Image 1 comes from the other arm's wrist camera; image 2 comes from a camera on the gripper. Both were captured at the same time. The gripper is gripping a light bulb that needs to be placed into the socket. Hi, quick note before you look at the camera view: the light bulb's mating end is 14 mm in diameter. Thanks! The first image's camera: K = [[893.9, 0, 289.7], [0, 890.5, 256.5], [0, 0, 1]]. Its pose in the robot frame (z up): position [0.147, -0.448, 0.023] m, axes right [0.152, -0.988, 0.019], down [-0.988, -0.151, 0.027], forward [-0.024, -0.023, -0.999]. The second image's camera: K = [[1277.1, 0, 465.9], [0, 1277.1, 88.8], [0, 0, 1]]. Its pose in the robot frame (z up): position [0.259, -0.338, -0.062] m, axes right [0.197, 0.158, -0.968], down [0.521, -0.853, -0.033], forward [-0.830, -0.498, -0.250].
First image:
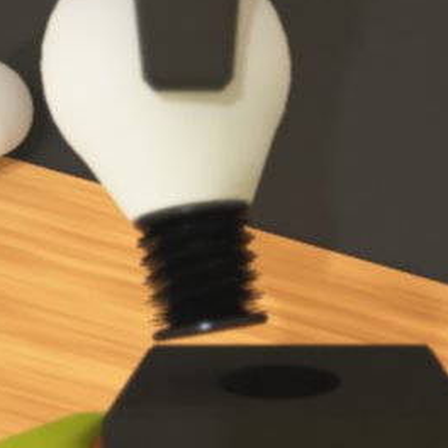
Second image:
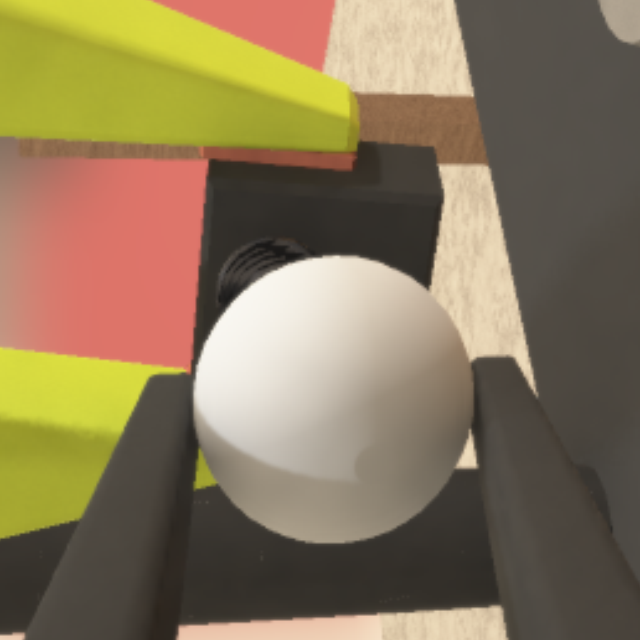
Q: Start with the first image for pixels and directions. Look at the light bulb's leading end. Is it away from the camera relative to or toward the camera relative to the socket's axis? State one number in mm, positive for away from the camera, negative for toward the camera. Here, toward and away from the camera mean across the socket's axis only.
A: -1.4

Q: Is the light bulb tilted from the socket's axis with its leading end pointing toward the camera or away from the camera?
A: toward

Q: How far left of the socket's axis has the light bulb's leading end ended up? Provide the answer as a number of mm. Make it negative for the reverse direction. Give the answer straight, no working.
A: +7.8

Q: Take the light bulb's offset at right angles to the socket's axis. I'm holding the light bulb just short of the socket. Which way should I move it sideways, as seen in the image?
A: Right.

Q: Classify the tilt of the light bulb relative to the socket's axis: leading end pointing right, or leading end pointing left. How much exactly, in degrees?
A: right, 9 degrees

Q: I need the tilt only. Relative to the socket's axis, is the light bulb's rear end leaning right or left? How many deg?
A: left, 9 degrees
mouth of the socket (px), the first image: (279, 380)
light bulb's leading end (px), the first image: (211, 332)
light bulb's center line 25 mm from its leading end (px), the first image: (176, 121)
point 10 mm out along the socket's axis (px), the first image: (278, 296)
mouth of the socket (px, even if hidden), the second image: (279, 312)
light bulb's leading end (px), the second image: (269, 285)
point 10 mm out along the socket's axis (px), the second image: (277, 356)
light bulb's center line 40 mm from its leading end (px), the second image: (359, 437)
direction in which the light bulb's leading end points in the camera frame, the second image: [-0.36, -0.23, 0.91]
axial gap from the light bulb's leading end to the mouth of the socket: 6.2 mm
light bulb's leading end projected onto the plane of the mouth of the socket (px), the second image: (271, 260)
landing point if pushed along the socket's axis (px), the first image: (211, 385)
